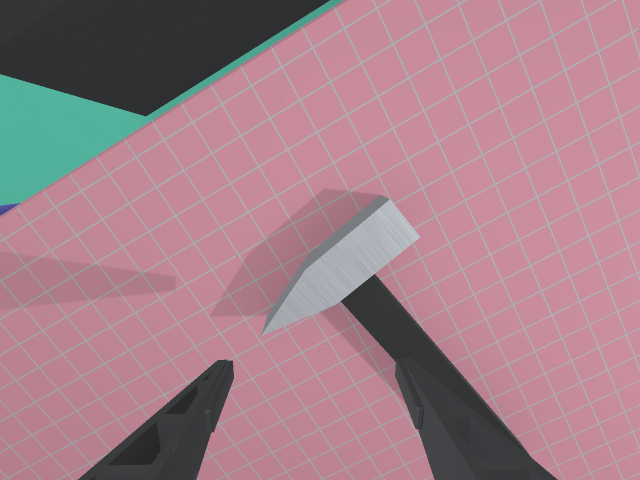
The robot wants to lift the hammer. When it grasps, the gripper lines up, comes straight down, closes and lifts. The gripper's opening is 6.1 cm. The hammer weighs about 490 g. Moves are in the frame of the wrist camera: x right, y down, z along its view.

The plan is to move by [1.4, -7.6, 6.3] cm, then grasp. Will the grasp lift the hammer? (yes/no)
no

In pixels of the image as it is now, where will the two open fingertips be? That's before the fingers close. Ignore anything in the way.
[287, 190] and [393, 190]

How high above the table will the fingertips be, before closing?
0.7 cm

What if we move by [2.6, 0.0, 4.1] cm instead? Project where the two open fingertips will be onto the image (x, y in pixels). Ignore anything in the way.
[306, 336] and [427, 335]

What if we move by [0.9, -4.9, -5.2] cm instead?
[212, 239] and [489, 238]

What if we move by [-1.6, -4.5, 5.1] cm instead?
[229, 246] and [343, 245]

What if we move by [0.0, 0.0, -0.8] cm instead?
[228, 377] and [400, 375]

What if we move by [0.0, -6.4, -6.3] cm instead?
[143, 156] and [472, 155]

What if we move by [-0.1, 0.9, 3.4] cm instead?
[250, 358] and [376, 356]
